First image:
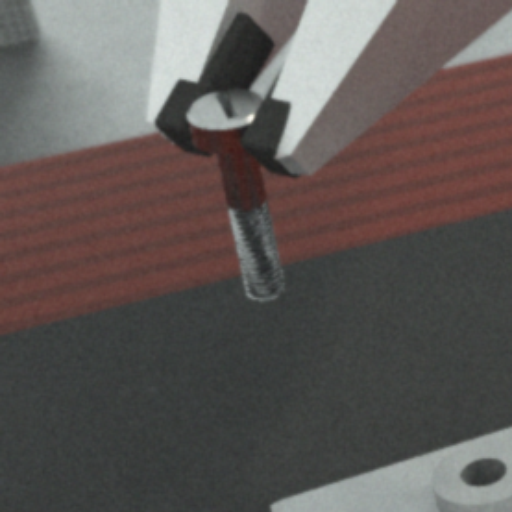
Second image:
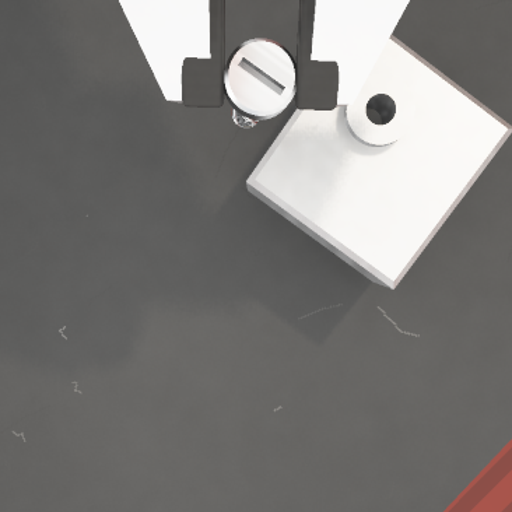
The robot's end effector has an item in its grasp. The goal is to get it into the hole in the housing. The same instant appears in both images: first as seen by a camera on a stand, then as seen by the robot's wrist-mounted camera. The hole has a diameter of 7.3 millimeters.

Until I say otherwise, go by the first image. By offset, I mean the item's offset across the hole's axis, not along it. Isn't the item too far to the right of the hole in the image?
No
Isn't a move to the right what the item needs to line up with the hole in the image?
Yes
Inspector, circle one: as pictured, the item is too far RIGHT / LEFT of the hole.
Left
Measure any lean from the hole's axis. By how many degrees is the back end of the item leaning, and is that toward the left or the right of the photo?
3°, toward the right.
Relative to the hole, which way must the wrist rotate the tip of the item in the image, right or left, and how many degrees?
Right, 3 degrees
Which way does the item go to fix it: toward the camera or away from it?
Toward the camera, 19 mm.
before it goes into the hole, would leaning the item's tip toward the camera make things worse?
no
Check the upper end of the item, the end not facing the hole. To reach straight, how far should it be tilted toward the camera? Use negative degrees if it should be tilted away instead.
-4°
